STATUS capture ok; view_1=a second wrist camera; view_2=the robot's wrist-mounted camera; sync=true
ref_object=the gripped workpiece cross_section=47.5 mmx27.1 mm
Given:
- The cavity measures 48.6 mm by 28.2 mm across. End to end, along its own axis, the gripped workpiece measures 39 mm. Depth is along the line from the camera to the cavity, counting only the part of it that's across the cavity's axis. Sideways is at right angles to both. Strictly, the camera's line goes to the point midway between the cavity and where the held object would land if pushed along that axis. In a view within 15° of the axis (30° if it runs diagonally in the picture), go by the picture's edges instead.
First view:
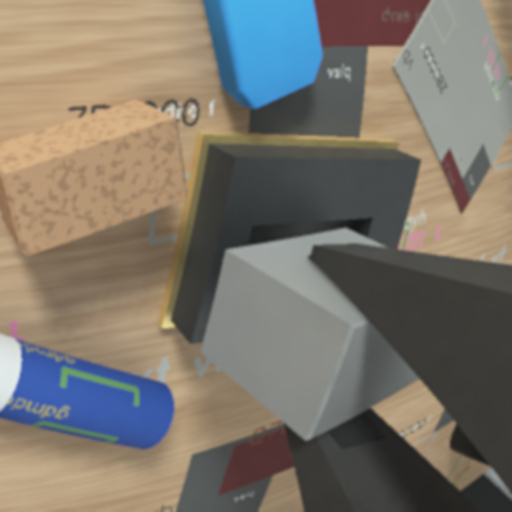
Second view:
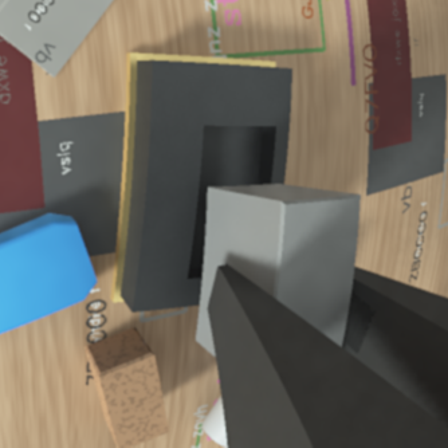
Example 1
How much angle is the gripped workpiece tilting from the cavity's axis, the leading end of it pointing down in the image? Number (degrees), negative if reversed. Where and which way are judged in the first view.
+5
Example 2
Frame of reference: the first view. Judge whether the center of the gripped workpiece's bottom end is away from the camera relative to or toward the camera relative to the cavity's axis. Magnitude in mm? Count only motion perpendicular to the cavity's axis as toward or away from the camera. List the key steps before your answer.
The first view: leading end at x=278, y=286, cavity at x=305, y=268
The second view: leading end at x=239, y=262, cavity at x=234, y=203
Let g be the gap along the axis, d the offset away from the first view's camera, and s the offset downward in the first view
s ≈ 8.2 mm
In the first view it looks -3.4 mm out along the axis: 0.77 g + 0.64 d - 0.02 s = -3.4
In the second view it looks 15.4 mm across the axis (down is positive): -0.99 d + 0.11 s = 15.4
Solving: g = 8.0 mm, d = -14.6 mm
=> 14.6 mm toward
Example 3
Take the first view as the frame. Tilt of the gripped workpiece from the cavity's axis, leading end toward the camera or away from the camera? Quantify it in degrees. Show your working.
If it were straight, the gripped workpiece would be seen about 49° from end-on
It's seen about 56° from end-on
Its rear end leans 56 - 49 = 7° away from the camera, so its leading end points toward the camera
=> 7 deg toward
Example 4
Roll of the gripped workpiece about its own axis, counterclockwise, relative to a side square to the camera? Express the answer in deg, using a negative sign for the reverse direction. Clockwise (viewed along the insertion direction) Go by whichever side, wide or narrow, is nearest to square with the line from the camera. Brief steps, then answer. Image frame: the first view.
Across its leading end, its midline runs from x=265, y=330 to x=290, y=239
Square to the camera, that would run from x=251, y=329 to x=303, y=242
So it's rolled about 28° counterclockwise
=> +28
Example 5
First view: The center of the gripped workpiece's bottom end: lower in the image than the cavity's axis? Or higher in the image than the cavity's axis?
lower
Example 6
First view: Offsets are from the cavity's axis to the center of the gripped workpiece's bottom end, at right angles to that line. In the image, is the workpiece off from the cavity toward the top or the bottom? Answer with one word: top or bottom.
bottom
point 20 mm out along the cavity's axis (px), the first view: x=350, y=301
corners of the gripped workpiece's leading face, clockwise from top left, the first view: x=225, y=251, x=341, y=229, x=318, y=313, x=201, y=347
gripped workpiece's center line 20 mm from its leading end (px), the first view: x=333, y=320
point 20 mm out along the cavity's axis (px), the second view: x=270, y=221
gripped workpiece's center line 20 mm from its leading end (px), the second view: x=274, y=277
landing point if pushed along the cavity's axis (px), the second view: x=227, y=253
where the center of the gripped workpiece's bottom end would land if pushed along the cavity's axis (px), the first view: x=261, y=273
